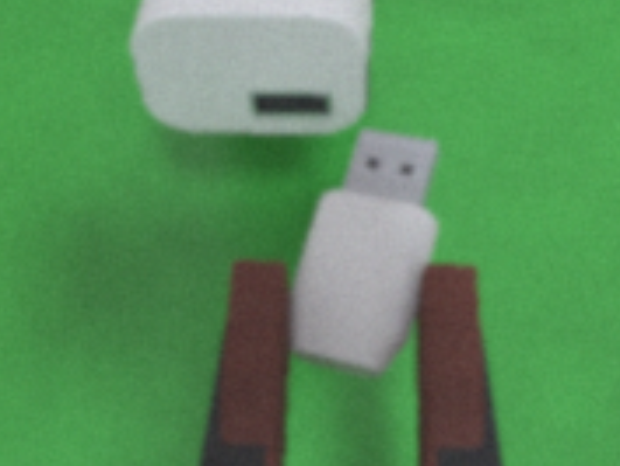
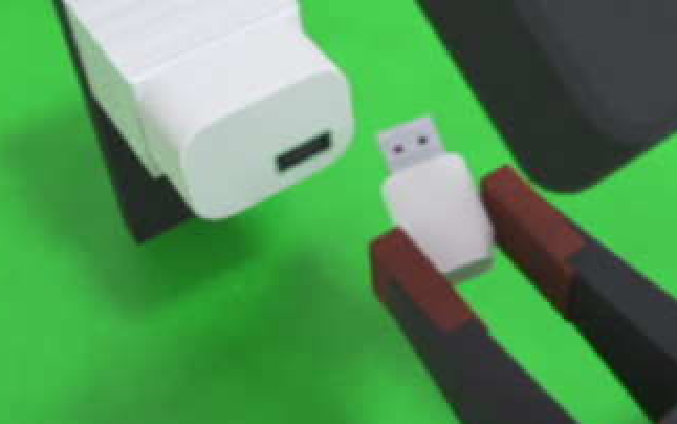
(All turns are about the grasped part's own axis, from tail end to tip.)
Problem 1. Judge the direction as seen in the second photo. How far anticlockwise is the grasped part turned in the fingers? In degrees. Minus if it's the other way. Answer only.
+9

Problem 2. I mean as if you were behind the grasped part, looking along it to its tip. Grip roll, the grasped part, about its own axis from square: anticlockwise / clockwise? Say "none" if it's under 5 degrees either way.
Anticlockwise

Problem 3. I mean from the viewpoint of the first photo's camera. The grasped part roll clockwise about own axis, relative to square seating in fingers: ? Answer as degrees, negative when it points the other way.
-9

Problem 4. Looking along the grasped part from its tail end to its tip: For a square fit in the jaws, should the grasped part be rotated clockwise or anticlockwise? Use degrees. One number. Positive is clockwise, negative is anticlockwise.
+9
